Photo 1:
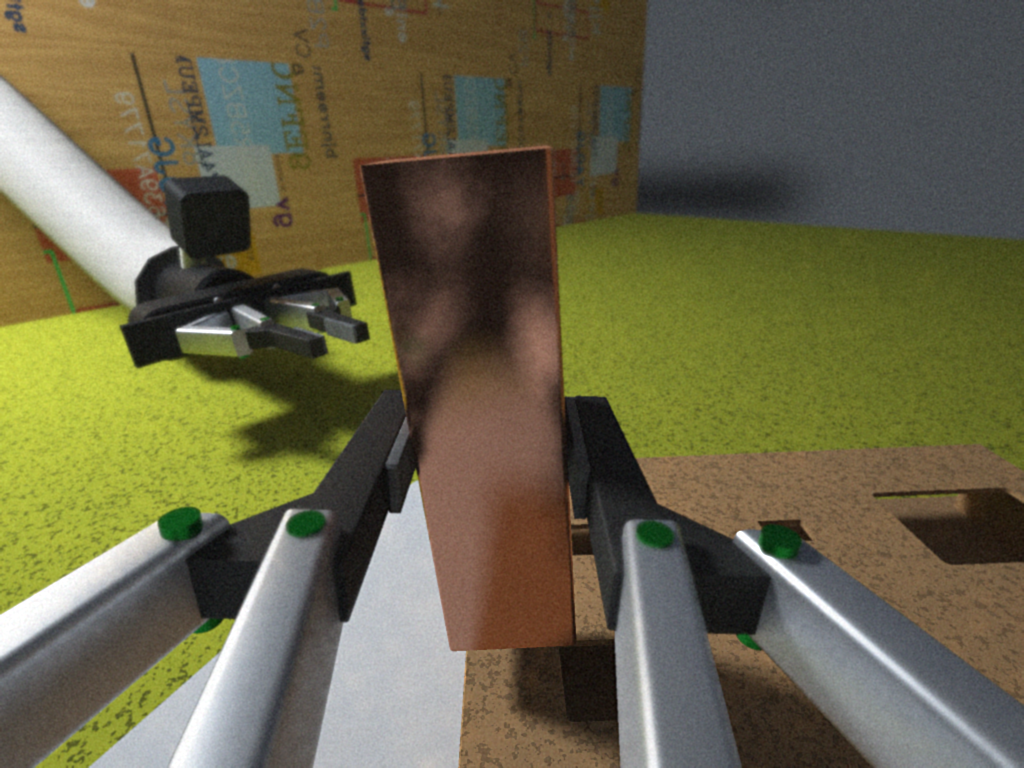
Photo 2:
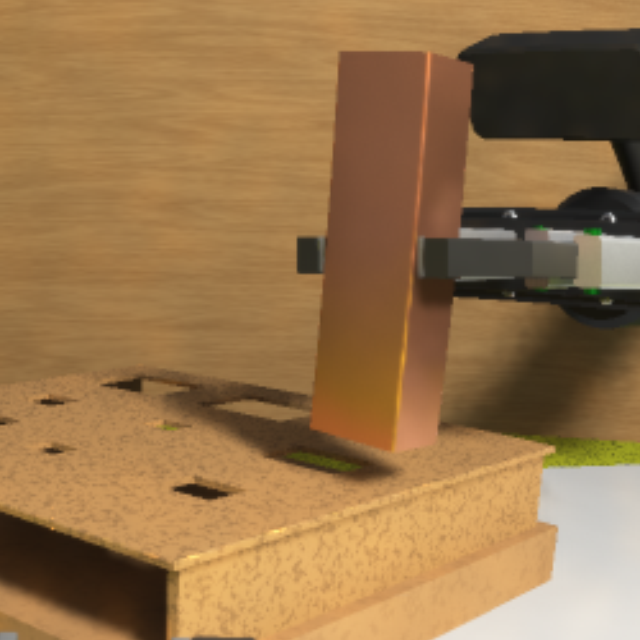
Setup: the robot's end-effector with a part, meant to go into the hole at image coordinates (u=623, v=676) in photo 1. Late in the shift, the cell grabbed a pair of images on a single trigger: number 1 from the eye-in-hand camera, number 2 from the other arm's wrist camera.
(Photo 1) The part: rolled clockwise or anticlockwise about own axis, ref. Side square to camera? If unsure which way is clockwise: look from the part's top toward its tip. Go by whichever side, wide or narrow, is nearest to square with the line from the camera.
clockwise
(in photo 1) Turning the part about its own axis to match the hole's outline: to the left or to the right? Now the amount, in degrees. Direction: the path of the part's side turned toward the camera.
2 deg right
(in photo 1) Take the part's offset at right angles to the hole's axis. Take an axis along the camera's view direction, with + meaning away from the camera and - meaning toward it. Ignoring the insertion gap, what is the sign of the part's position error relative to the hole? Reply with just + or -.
+
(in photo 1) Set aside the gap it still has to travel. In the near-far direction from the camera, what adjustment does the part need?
Move it nearer the camera.
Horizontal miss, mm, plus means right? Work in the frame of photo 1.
-24 mm
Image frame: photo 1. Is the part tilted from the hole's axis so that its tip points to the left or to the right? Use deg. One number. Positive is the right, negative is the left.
3
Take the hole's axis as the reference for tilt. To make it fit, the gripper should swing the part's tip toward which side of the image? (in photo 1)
Left
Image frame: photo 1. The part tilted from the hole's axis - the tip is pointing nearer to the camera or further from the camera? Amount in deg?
1 deg further
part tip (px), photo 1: (513, 611)
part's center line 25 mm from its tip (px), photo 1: (502, 521)
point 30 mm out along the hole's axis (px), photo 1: (631, 569)
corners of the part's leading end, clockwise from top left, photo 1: (458, 582), (569, 575), (577, 645), (448, 651)
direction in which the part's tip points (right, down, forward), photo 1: [0.08, 0.91, 0.41]
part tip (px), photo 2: (373, 435)
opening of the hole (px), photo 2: (316, 459)
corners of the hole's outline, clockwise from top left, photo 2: (255, 455), (300, 445), (377, 463), (333, 474)
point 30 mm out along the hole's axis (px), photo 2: (321, 349)
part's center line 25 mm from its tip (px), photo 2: (383, 337)
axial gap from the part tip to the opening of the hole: 1.2 cm
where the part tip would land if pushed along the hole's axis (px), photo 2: (370, 481)
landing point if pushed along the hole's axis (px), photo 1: (514, 649)
